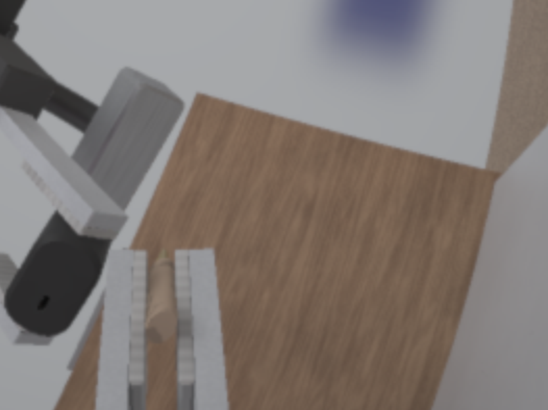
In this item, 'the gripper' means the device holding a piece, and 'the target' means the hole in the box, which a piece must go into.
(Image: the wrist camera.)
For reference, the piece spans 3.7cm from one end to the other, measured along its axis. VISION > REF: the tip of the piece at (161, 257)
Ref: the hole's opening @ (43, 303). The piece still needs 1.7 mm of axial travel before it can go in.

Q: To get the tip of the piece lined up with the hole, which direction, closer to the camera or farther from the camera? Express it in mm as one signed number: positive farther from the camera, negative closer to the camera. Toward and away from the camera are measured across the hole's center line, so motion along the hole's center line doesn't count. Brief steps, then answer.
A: Leading end at (161, 257), hole at (43, 303)
Gap along the axis ≈ 1.7 mm
Pushed straight in, it lands at (161, 253)
Its miss has a component of 81.6 px closer to the camera
Scale that way ≈ 4.22 px/mm
Offset = 81.6 / 4.22 = 19.3 mm
Answer: 19.3

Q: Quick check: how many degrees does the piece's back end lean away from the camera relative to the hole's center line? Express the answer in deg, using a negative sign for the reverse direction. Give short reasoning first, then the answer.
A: Leading end at (161, 257)
30 mm back along its center line: (161, 310)
If it were straight, that would be at (153, 325)
The difference has a component of 16.3 px closer to the camera
At about 5.41 px/mm, that's 16.3 / 5.41 = 3.0 mm
Its back end leans asin(3.0 / 30) = 6° that way, so its leading end points farther from the camera
Answer: -6

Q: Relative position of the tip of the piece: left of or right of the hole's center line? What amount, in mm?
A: 20.0 mm right

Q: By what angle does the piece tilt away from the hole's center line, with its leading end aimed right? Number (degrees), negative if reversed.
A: -1
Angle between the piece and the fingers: 28°
